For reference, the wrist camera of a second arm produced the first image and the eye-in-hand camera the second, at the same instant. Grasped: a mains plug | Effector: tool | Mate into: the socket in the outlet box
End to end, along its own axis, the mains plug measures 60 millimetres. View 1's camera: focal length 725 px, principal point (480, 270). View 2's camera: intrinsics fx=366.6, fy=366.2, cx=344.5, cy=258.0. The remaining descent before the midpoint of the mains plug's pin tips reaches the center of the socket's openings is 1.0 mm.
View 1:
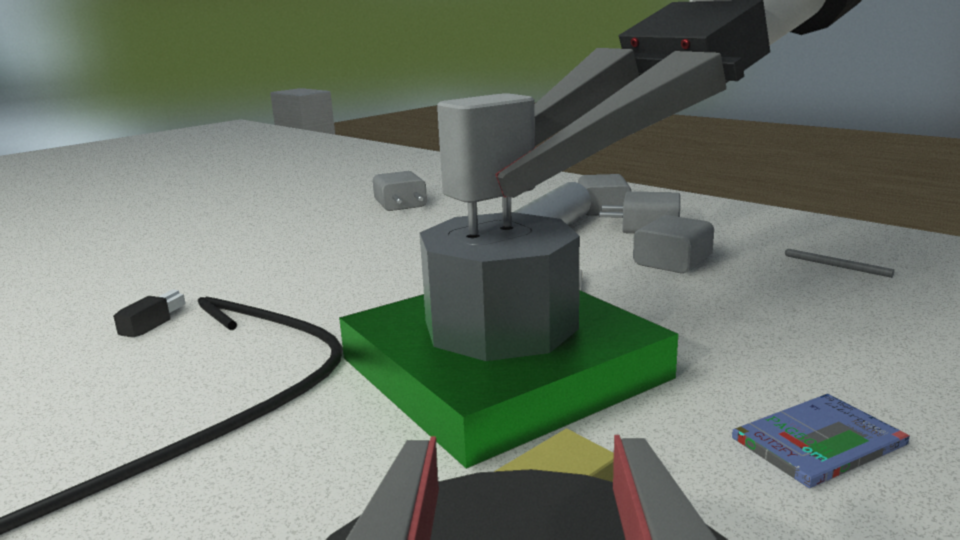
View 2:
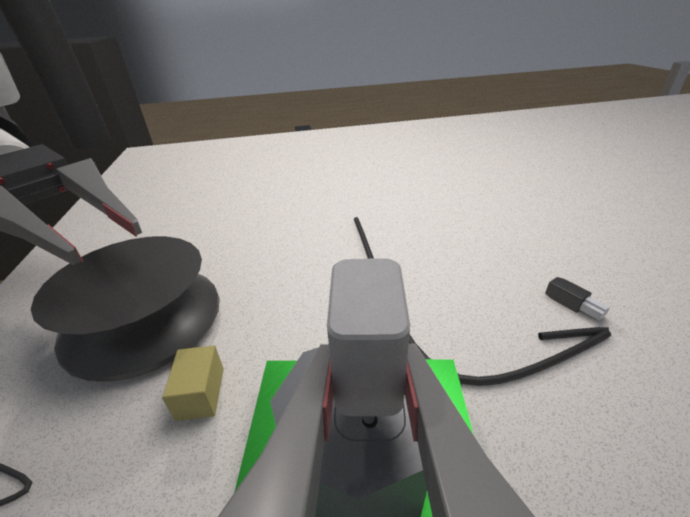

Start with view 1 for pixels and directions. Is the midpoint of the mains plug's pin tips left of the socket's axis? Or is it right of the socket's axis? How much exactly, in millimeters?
right, 0.3 mm

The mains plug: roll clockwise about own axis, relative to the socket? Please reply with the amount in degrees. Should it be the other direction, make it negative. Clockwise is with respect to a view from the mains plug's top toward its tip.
0
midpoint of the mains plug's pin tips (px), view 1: (490, 230)
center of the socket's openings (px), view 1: (490, 232)
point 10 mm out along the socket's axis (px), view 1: (489, 211)
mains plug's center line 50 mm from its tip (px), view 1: (486, 121)
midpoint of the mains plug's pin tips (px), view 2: (368, 398)
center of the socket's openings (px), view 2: (369, 399)
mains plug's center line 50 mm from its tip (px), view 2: (367, 312)
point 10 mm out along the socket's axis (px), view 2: (369, 385)
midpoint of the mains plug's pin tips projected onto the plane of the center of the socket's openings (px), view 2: (368, 399)
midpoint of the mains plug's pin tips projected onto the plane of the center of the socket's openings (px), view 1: (490, 232)

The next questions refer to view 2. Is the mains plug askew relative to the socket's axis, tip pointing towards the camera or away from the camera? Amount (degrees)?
0°
